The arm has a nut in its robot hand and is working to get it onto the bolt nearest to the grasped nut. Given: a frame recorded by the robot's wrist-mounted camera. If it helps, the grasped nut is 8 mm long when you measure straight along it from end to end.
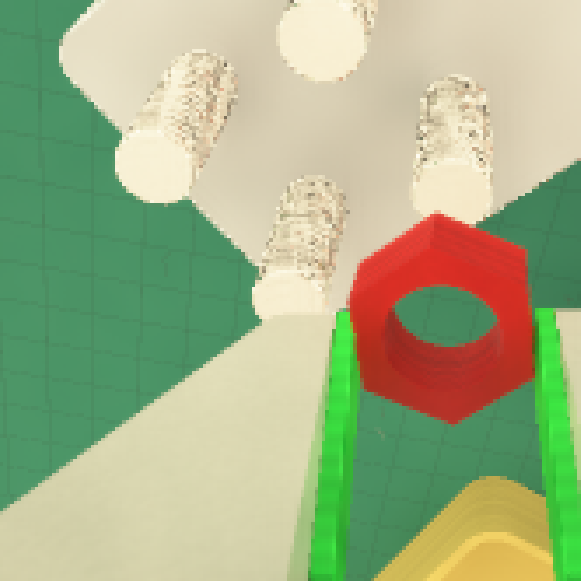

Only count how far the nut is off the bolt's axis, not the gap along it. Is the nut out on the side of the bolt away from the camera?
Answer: No
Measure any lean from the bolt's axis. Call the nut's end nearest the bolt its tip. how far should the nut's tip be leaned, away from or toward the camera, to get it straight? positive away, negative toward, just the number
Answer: -7°
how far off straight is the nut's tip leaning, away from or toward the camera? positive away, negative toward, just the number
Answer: +7°
